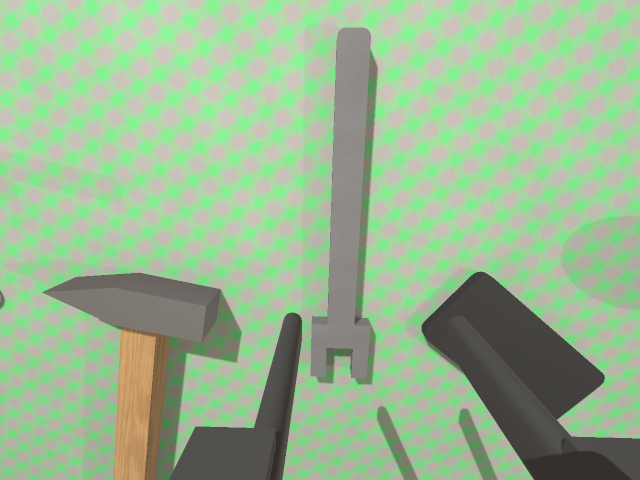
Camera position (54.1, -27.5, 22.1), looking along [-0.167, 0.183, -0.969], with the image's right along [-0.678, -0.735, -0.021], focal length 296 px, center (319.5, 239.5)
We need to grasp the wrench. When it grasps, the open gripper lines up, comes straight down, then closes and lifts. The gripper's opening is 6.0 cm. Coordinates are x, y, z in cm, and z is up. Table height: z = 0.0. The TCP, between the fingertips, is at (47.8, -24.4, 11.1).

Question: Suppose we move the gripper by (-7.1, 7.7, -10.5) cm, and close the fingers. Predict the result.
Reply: It swings in the fingers, since they grip too far from its center of mass.
